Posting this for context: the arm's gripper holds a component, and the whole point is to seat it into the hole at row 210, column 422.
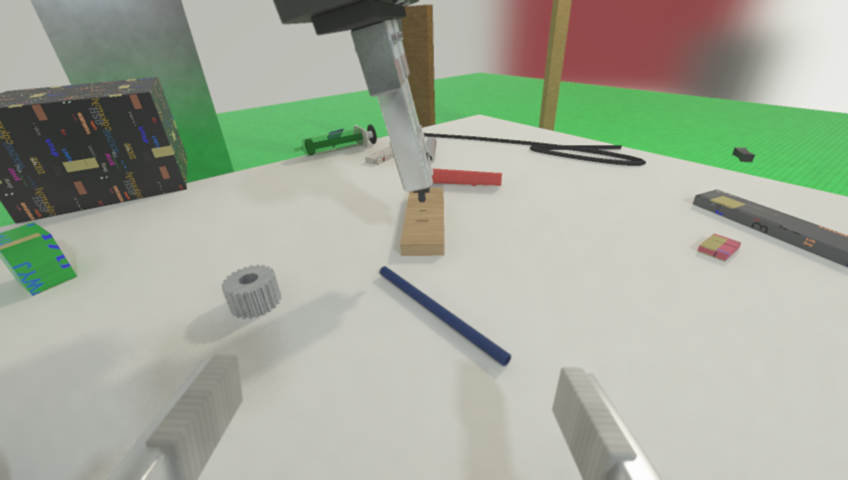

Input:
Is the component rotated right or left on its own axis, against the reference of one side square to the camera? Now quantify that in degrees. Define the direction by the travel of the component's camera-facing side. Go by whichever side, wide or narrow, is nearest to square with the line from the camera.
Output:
Unclear from this view: somewhere between 26.0° left and 34.0° right. A closer look or another angle would help.

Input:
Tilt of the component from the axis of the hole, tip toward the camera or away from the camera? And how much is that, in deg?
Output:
Unclear from this view: somewhere between 24.0° toward and 17.0° away. I'd look again from closer, or from another side.

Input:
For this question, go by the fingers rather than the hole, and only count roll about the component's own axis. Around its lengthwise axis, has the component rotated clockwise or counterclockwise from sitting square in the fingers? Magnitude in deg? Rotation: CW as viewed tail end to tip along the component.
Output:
Hard to tell from this view: somewhere between 47.0° clockwise and 13.0° counterclockwise. A closer look or another angle would help.

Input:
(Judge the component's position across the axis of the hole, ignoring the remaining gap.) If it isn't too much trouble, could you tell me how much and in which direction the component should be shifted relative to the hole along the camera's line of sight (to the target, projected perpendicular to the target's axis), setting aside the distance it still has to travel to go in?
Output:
45.4 mm away from the camera

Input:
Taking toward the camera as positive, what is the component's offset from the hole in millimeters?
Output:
45.4 mm

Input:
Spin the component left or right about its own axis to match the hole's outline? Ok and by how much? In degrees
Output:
Unclear from this view: somewhere between 11.0° left and 49.0° right. A closer look or another angle would help.

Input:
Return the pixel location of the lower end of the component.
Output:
(422, 202)

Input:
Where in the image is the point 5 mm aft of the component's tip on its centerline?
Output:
(421, 194)

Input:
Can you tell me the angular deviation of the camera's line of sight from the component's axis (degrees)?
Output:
64.7

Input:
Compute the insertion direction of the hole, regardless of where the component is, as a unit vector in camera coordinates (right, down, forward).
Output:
[0.04, 0.86, 0.50]

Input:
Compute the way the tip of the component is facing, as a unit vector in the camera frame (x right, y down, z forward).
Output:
[0.04, 0.86, 0.50]

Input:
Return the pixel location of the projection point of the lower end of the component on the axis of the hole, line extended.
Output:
(421, 175)

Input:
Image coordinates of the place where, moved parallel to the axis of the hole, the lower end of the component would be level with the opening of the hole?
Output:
(423, 241)
